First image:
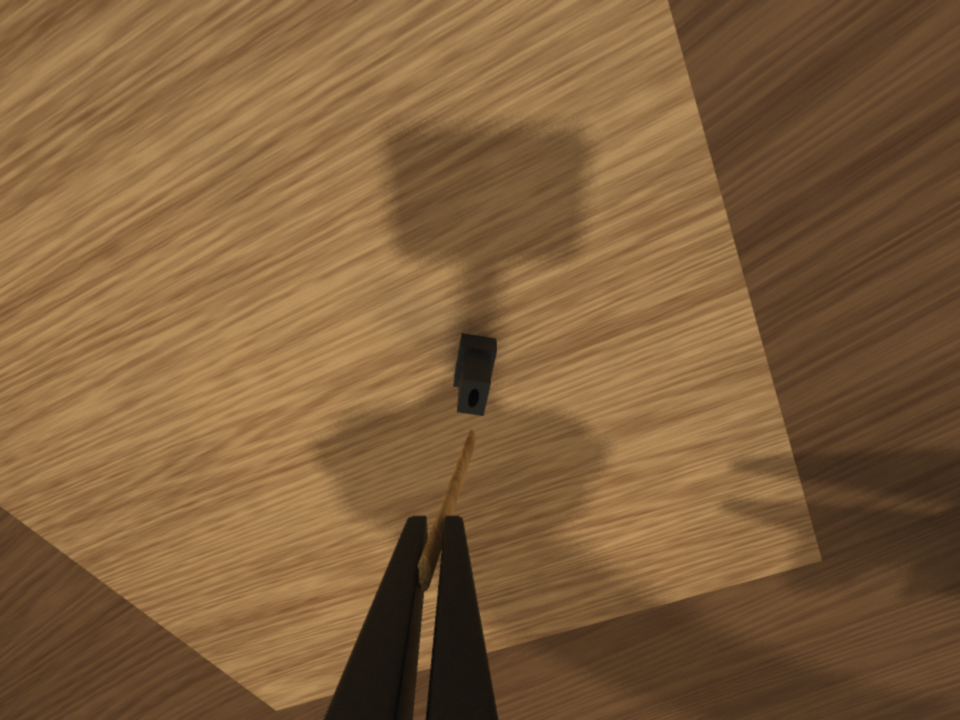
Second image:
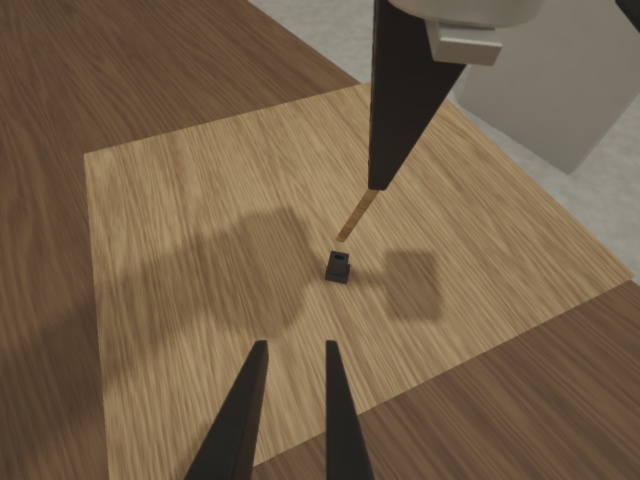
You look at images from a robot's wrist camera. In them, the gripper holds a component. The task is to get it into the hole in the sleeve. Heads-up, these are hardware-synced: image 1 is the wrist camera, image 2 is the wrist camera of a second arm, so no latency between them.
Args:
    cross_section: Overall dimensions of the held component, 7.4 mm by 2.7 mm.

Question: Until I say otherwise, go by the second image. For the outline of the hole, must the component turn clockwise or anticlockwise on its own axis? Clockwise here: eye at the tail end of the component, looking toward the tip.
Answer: clockwise
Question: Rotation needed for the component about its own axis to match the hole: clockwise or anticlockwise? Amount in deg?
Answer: 10° clockwise
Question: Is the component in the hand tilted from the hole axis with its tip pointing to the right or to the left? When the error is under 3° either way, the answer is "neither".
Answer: left
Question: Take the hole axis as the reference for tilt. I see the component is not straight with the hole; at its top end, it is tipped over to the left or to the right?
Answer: It is tipped to the right.
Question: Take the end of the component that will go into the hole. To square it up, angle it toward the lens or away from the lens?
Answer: Away from the lens
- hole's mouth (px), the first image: (473, 398)
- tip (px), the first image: (471, 440)
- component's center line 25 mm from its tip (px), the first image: (460, 470)
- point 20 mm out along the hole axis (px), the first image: (472, 434)
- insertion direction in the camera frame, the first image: [0.01, -0.53, 0.85]
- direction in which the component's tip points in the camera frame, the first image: [0.10, -0.20, 0.98]
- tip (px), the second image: (339, 240)
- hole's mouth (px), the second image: (338, 257)
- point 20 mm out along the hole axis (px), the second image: (340, 242)
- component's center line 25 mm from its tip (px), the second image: (354, 219)
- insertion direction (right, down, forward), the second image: [-0.01, 0.57, 0.82]
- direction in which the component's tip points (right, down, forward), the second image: [-0.36, 0.59, 0.72]
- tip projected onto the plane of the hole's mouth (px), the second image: (338, 257)
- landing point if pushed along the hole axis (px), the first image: (473, 399)
